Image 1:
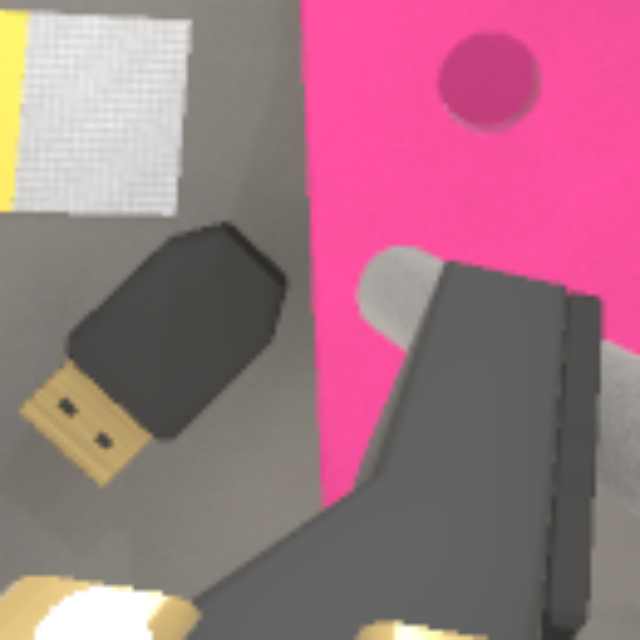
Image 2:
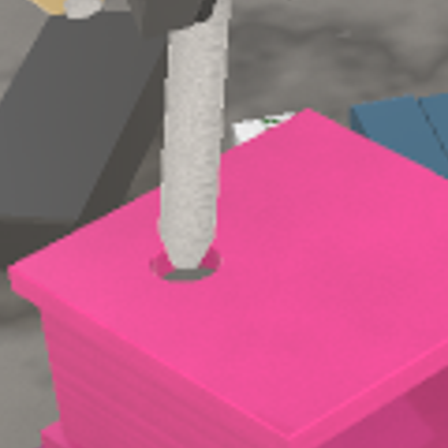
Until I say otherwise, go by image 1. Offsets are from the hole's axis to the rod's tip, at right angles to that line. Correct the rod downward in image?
No
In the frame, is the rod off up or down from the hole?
down
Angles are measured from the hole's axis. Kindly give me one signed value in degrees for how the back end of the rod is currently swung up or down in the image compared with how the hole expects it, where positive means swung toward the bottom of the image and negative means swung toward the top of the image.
-6°
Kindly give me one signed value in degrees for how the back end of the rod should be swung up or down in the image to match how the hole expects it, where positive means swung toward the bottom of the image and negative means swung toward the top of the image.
+6°
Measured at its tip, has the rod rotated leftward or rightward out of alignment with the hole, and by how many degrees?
Leftward, 17°
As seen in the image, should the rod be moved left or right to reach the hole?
Right
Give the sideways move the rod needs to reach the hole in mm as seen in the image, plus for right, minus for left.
+11 mm
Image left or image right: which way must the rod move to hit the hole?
Image right
